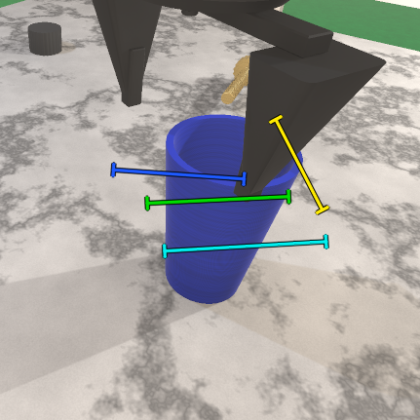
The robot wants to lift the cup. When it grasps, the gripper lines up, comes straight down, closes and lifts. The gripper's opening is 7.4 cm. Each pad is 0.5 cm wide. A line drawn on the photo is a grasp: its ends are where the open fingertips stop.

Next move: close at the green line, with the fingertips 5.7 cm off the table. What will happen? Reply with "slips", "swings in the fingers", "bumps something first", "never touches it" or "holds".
holds
